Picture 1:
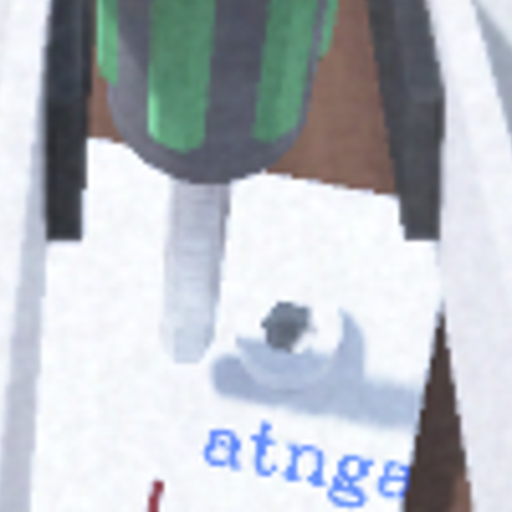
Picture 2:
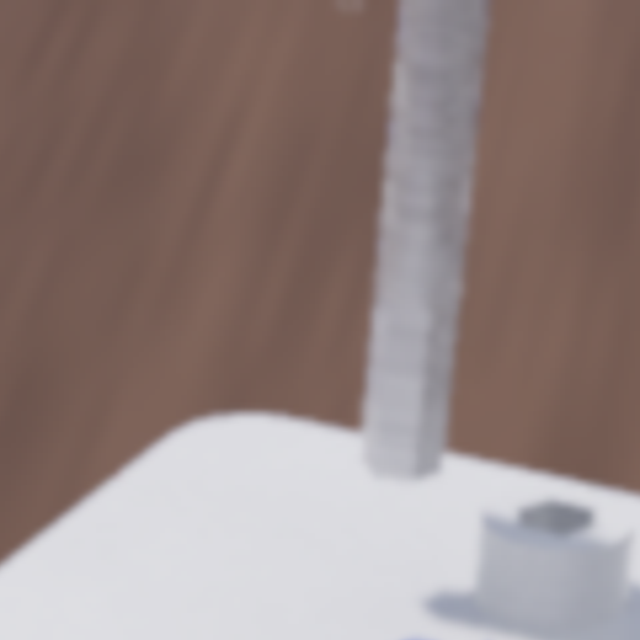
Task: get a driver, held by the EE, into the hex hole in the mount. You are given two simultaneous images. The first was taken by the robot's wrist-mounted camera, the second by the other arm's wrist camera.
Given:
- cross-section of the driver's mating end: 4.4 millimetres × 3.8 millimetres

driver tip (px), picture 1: [186, 340]
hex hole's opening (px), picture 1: [289, 327]
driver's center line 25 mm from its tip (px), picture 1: [195, 238]
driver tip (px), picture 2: [400, 470]
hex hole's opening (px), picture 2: [557, 517]
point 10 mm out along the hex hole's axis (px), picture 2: [572, 343]
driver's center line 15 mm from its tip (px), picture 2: [426, 201]
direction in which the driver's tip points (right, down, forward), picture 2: [-0.01, 0.85, 0.52]
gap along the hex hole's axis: 2.3 mm
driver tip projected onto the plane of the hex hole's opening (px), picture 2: [398, 509]
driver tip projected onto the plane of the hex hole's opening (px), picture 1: [186, 348]
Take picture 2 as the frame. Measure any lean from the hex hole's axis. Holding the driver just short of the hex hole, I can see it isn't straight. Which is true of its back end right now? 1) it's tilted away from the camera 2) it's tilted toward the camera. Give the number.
1
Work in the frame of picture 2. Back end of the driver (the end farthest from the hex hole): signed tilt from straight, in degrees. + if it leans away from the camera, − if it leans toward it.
2.1°
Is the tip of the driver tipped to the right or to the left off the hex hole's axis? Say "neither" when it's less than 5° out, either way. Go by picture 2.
neither
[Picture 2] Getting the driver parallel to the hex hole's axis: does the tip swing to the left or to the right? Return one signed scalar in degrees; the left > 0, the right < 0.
-1.4
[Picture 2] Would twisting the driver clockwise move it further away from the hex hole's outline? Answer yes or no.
No
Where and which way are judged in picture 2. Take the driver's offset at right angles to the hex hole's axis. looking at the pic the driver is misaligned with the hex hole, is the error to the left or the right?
to the left
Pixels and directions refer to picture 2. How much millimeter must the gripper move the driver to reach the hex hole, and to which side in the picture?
8.5 mm to the right
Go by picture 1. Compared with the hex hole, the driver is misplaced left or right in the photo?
Left
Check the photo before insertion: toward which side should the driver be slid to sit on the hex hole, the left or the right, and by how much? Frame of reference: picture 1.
The right, 8.1 mm
